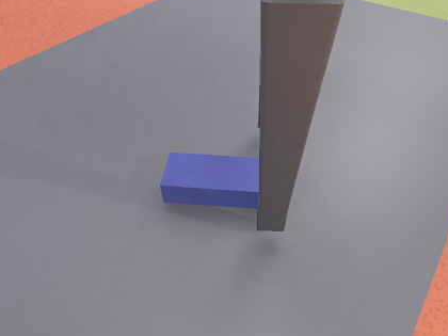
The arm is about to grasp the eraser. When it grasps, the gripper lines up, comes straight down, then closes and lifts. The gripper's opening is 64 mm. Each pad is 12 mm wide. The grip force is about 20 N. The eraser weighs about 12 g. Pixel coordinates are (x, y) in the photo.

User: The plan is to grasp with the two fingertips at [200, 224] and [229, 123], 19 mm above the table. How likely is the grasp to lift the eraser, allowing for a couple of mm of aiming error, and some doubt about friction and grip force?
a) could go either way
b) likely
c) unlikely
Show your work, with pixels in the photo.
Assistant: Way in: clear.
Between the pads: nothing. They close 7 mm short of it.
Answer: c
